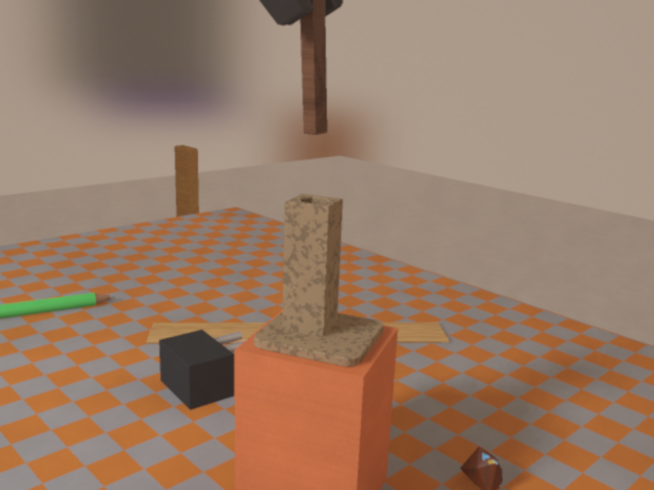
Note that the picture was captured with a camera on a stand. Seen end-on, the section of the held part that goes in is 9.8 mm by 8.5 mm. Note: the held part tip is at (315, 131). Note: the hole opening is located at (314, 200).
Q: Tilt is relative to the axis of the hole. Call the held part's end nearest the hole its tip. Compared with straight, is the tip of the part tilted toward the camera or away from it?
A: The tip is tilted 7° away from the camera.
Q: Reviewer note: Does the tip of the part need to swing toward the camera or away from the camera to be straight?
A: The tip needs to swing 7° toward the camera.
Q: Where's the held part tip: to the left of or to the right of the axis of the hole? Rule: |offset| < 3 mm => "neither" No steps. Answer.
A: neither
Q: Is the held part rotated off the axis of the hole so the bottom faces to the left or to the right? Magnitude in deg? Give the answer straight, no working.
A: 3° right
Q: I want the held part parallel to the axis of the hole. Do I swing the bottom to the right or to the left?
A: Left
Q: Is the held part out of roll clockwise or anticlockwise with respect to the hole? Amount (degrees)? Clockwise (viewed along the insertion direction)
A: 7° clockwise
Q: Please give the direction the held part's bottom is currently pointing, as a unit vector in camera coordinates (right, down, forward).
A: [0.02, 0.92, 0.40]
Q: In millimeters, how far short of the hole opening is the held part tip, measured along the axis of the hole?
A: 25.8 mm
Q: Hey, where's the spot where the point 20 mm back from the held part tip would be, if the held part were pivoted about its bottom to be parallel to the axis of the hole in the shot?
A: (317, 74)
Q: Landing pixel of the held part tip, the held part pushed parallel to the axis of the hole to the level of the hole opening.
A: (313, 202)
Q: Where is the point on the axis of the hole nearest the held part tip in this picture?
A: (316, 130)
